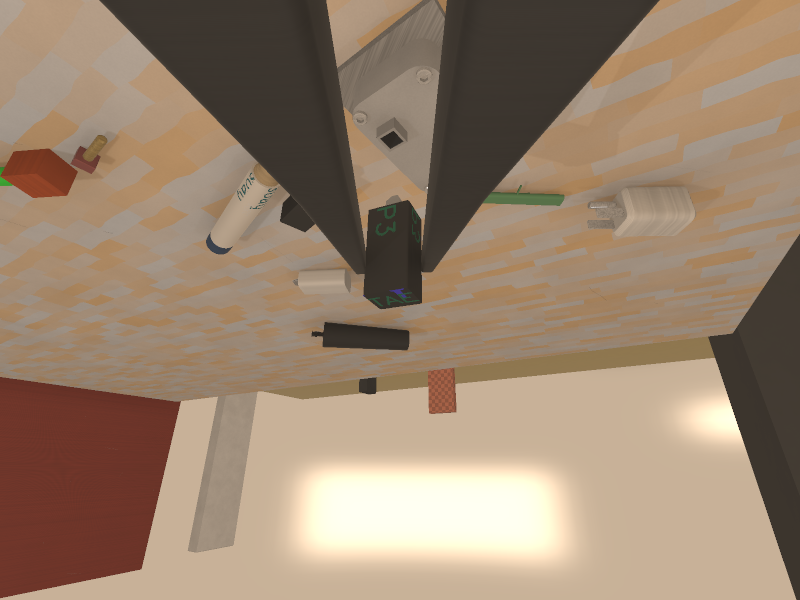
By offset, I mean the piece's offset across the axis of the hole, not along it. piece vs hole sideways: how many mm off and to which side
2.3 mm, right
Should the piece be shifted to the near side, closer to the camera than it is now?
Yes
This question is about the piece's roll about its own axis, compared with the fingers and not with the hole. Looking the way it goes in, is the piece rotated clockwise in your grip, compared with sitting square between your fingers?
No
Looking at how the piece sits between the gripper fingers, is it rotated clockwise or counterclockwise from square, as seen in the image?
Counterclockwise
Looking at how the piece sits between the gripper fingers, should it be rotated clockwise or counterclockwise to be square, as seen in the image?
Clockwise
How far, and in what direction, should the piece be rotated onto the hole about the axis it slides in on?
13 degrees counterclockwise
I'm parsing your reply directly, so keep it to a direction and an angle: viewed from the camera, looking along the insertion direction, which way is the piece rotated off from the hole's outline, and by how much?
clockwise 13°
